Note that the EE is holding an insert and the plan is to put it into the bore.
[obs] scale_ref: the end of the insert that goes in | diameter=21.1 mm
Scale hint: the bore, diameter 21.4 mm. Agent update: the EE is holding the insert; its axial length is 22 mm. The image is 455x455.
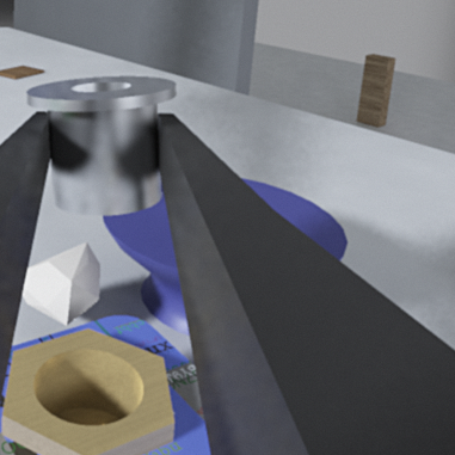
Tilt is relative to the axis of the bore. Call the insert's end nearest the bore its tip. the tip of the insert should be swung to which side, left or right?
left
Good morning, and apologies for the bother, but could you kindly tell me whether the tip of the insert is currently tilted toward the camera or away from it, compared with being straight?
Toward
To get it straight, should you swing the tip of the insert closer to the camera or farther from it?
farther
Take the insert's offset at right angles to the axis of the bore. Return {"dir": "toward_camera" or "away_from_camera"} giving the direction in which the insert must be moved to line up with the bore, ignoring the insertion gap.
{"dir": "toward_camera"}
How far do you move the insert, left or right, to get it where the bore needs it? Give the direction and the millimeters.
1.6 mm left
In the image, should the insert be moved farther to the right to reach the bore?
No
